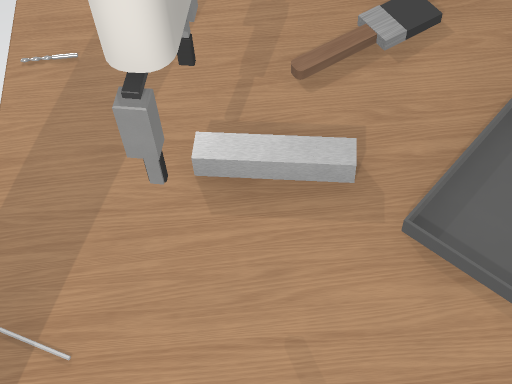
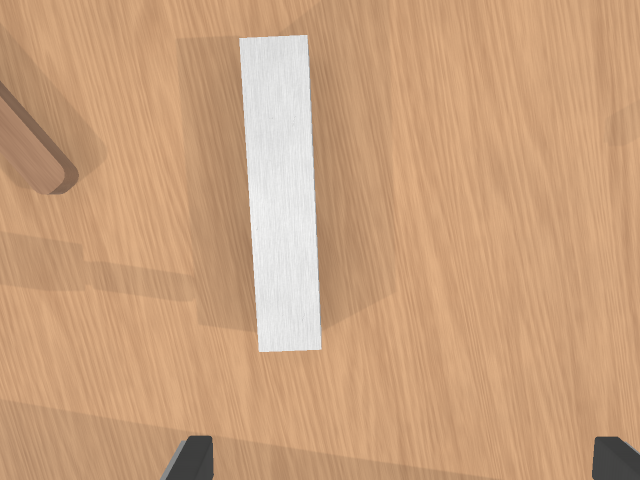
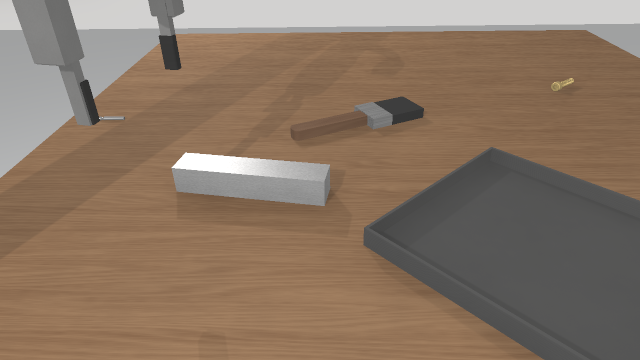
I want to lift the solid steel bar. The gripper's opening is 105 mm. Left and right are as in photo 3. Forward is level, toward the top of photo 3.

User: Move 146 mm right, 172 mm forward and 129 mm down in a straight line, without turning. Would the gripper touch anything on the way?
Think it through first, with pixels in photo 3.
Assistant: Path of the gripper's tip: [137, 91] to [326, 138]
Height above the table: 106 mm to -23 mm
After 214 mm, a finger hits the table at [295, 157].
Answer: Yes
